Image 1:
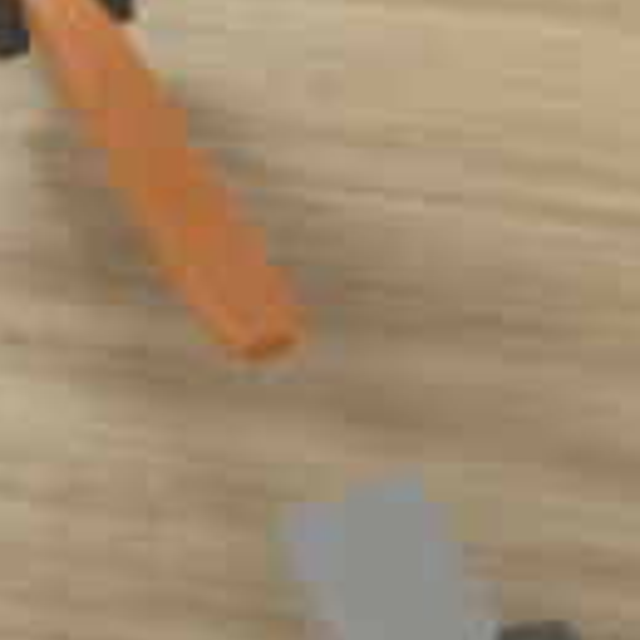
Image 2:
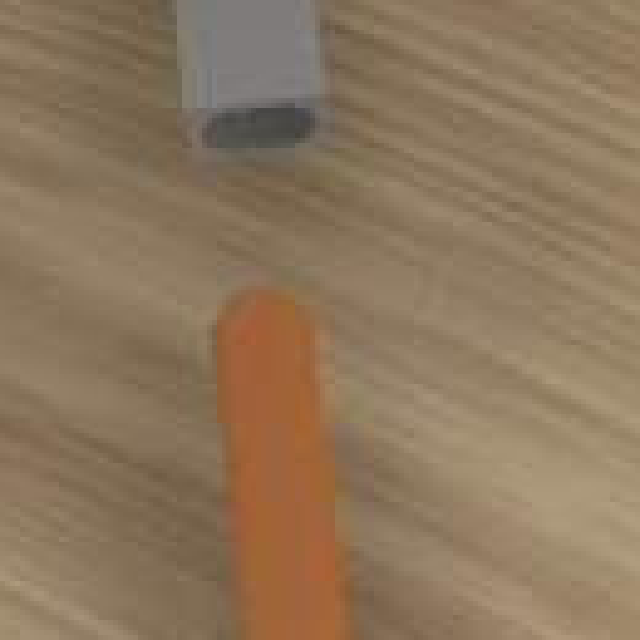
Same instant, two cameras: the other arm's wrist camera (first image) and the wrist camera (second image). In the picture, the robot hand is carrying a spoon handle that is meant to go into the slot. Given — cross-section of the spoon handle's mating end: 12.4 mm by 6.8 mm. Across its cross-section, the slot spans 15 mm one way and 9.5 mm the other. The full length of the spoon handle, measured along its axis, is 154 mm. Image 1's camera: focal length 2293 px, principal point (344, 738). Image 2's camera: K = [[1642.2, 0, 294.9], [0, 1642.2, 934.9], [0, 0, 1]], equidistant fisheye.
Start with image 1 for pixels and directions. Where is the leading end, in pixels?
(270, 348)
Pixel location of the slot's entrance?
(340, 519)
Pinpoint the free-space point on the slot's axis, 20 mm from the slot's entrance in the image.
(271, 397)
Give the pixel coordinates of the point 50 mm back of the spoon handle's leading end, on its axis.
(118, 103)
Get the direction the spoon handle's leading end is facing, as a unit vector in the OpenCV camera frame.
[0.43, 0.75, -0.49]
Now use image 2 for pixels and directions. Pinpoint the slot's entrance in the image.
(259, 129)
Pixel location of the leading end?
(256, 295)
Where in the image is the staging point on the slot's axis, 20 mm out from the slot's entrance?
(274, 258)
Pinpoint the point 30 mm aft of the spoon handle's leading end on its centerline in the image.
(282, 527)
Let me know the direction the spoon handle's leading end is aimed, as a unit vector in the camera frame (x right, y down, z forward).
[-0.10, -0.99, 0.02]
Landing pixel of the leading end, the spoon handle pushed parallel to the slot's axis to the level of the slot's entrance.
(237, 125)
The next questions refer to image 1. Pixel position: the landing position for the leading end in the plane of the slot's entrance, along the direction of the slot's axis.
(360, 504)
